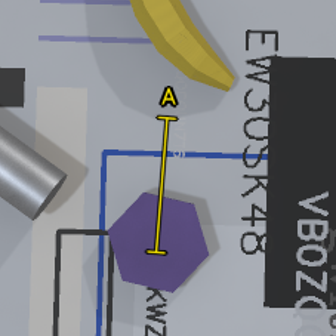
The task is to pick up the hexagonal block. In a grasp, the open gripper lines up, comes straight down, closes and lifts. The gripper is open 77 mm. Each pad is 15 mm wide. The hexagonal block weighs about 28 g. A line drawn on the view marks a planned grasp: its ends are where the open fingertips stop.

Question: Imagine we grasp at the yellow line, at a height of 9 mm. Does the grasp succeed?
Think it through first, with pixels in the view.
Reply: Open fingertips: (156, 252) and (167, 118)
Way in: a finger hits the hexagonal block at (168, 254).
Answer: No.
